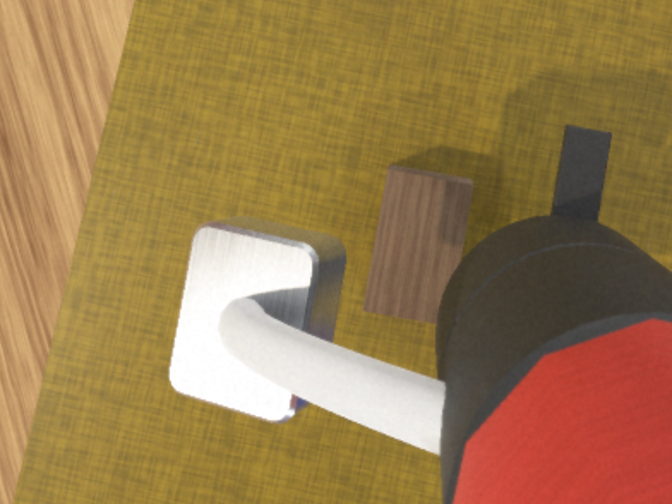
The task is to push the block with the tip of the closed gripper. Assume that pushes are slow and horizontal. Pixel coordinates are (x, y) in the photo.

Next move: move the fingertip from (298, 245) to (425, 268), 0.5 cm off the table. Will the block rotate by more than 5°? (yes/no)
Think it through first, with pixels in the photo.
In the photo, it goes mostly right.
The center of mass is at (418, 242).
The push's line passes below the center of mass.
Pushing right, below the center of mass, turns it counterclockwise.
Answer: yes
